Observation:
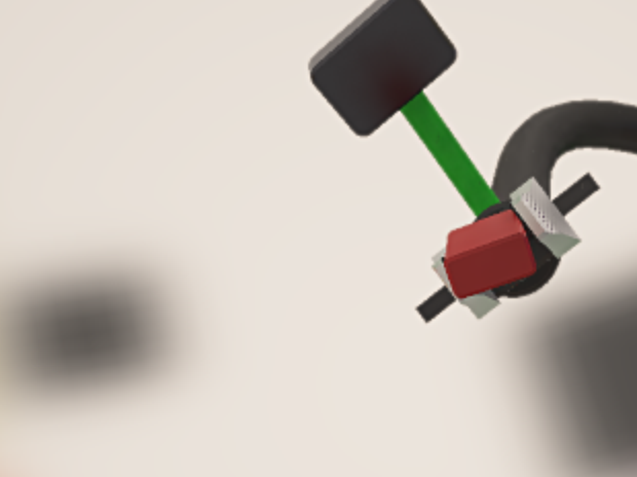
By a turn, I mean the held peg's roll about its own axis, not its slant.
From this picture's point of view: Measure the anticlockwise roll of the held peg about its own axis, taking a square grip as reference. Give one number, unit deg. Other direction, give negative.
-19
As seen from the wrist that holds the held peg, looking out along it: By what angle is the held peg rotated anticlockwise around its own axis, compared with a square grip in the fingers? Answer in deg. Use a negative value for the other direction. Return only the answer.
+19
